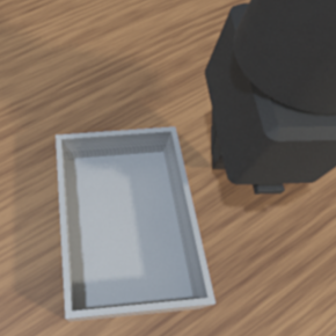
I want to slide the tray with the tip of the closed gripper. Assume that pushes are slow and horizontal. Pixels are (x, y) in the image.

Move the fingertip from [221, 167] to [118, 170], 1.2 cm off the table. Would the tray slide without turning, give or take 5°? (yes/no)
no
